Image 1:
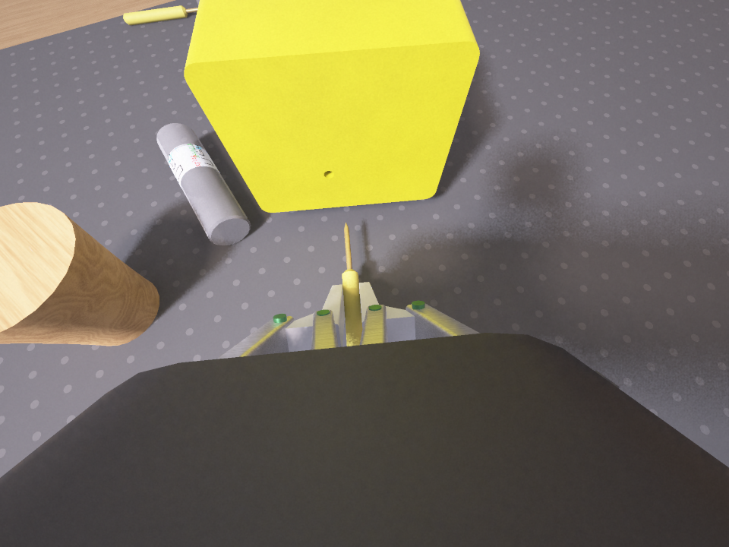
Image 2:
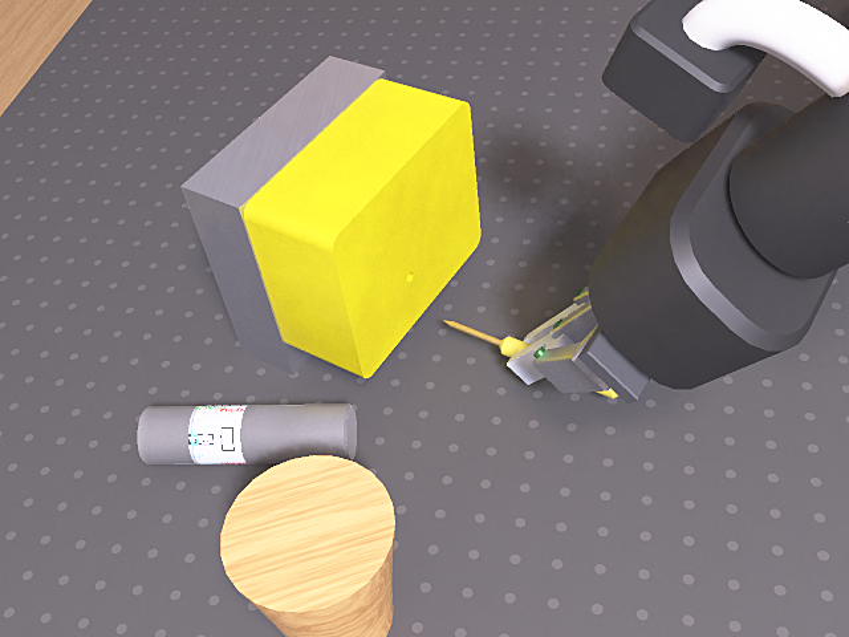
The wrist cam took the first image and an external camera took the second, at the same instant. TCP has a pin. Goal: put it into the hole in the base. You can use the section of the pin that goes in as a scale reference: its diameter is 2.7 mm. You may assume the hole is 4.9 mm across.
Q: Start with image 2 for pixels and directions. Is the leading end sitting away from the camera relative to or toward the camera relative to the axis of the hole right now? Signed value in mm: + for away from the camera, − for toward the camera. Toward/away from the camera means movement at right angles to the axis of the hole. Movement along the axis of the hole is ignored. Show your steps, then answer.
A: Image 2: leading end at (444, 320), hole at (409, 277)
Image 1: leading end at (345, 222), hole at (329, 174)
Let g be the gap along the axis, d the offset away from image 2's camera, and s the offset downward in image 2
s ≈ 11.6 mm
In image 2 it looks 20.0 mm out along the axis: 0.89 g + 0.46 d - 0.01 s = 20.0
In image 1 it looks 7.5 mm across the axis (right is positive): 0.67 d - 0.74 s = 7.5
Solving: g = 10.2 mm, d = 24.0 mm
Answer: 24.0
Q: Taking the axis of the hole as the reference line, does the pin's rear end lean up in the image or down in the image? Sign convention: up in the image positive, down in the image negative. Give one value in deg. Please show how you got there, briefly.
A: Leading end at (444, 320)
30 mm back along its center line: (505, 345)
If it were straight, that would be at (505, 345)
The difference has a component of 0.0 px down in the image
At about 2.44 px/mm, that's 0.0 / 2.44 = 0.0 mm
Its rear end leans asin(0.0 / 30) = 0° that way
Answer: 0
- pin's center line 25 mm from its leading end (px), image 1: (349, 265)
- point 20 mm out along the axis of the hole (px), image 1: (331, 210)
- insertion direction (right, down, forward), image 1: [-0.09, -0.92, 0.38]
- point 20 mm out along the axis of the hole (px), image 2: (451, 293)
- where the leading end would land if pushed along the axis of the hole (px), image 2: (423, 312)
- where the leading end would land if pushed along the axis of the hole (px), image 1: (344, 206)
